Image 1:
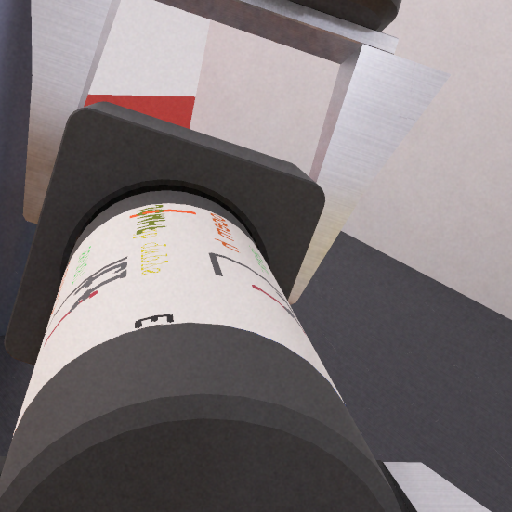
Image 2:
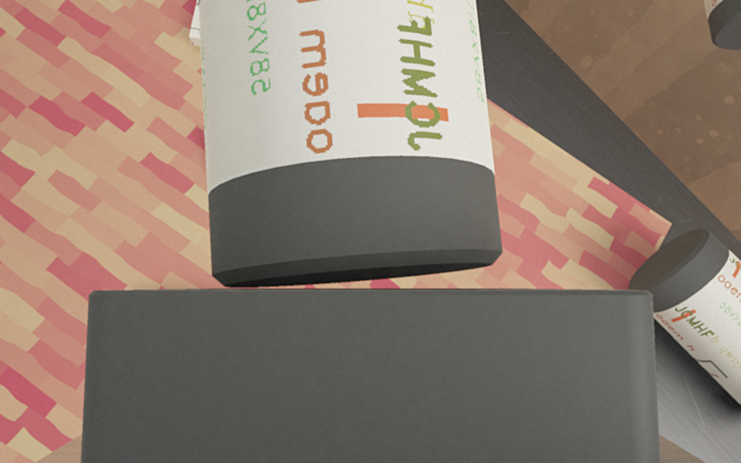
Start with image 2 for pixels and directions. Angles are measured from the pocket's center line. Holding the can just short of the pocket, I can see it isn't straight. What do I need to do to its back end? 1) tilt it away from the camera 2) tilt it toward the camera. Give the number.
2

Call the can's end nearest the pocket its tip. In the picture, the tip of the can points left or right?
right

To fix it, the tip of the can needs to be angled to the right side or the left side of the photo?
It needs to be angled to the left side.

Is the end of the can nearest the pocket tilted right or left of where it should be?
right
